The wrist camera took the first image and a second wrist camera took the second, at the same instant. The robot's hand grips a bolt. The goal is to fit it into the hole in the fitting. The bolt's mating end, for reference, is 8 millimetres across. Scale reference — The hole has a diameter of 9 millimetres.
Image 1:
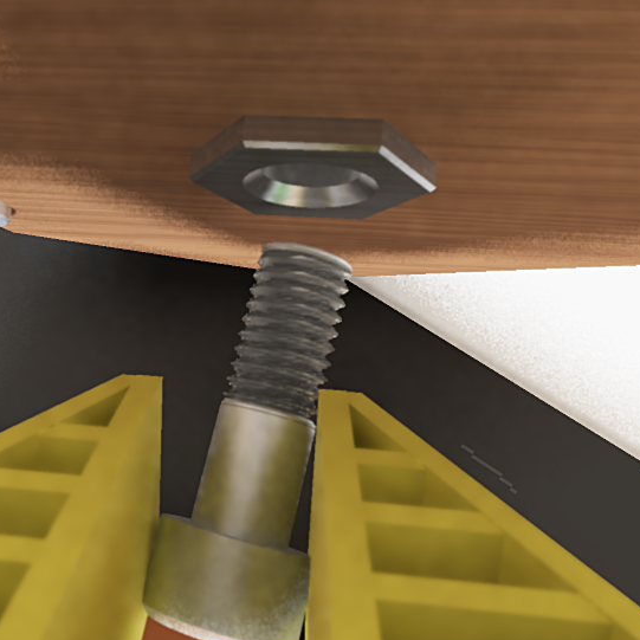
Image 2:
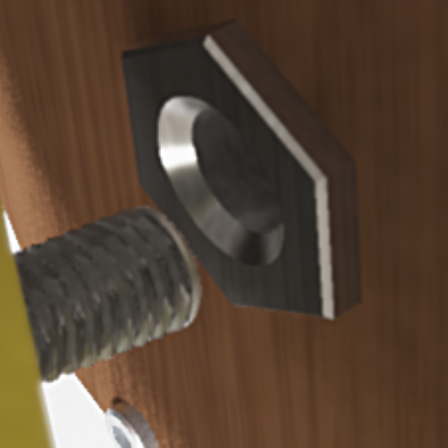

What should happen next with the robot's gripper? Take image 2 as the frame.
Tilt the bolt's tail end 7° toward the bottom of the picture and 8° further from the camera, pivoting on its tip. Move the bolt 3 mm toward the top of the picture and 3 mm further from the camera. Then slide it straight in.
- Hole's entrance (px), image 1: (309, 186)
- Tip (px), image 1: (306, 257)
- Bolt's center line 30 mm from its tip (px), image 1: (215, 629)
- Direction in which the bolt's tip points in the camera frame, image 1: [0.26, -0.93, 0.24]
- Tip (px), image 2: (161, 265)
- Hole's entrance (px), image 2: (218, 181)
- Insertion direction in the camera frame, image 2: [0.85, -0.43, 0.30]
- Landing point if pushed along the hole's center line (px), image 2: (258, 209)
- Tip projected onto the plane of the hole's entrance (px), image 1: (311, 172)
